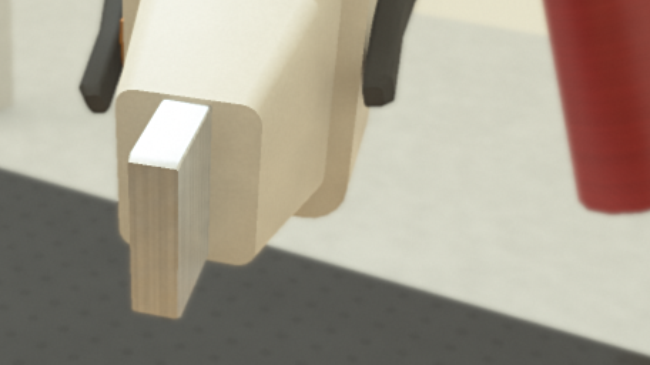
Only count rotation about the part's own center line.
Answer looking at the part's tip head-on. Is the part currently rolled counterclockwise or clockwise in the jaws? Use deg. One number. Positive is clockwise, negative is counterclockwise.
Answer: 10
